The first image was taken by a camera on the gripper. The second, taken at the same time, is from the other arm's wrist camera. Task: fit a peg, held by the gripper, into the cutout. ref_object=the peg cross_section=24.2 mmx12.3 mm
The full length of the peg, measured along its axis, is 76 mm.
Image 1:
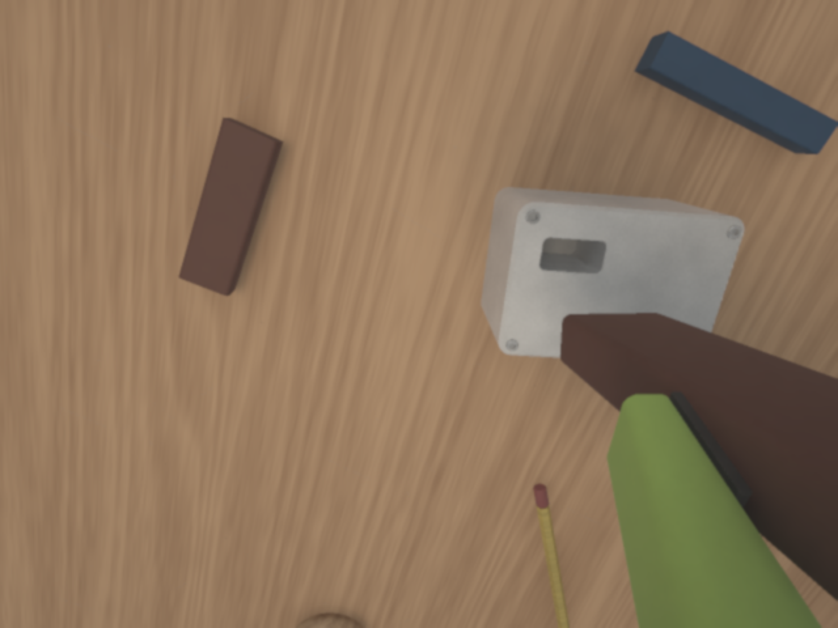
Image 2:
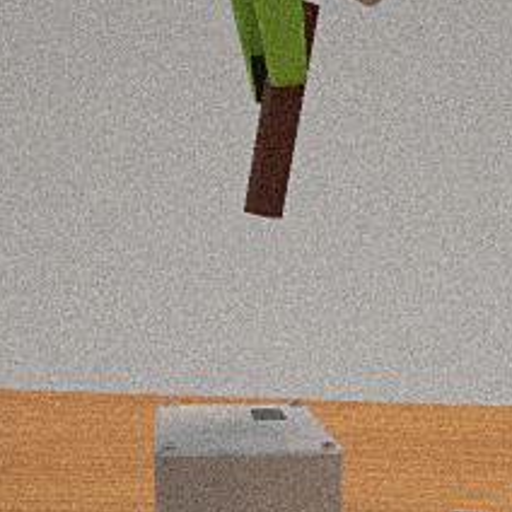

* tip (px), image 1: (611, 338)
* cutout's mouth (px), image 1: (573, 256)
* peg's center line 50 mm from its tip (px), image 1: (779, 433)
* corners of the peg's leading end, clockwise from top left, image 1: (562, 314), (664, 312), (659, 362), (559, 364)
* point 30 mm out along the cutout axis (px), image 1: (603, 278)
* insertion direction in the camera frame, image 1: [-0.03, -0.36, 0.93]
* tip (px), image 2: (262, 215)
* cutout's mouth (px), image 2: (268, 414)
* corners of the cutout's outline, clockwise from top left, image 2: (249, 408), (280, 408), (288, 420), (255, 420)
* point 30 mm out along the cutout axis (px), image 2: (268, 339)
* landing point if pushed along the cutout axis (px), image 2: (261, 406)
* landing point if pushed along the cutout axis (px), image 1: (529, 256)
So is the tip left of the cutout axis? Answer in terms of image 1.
yes
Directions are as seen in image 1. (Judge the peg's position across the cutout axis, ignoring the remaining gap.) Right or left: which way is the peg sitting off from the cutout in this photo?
left
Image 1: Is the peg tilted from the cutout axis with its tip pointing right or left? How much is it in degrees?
left, 1°
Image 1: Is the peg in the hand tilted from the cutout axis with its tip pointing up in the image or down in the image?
down
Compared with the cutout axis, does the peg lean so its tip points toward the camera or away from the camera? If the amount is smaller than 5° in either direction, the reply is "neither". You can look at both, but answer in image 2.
neither
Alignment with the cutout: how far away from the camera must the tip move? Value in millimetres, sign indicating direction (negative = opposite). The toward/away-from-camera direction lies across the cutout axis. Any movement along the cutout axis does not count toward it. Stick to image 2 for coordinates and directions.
-17
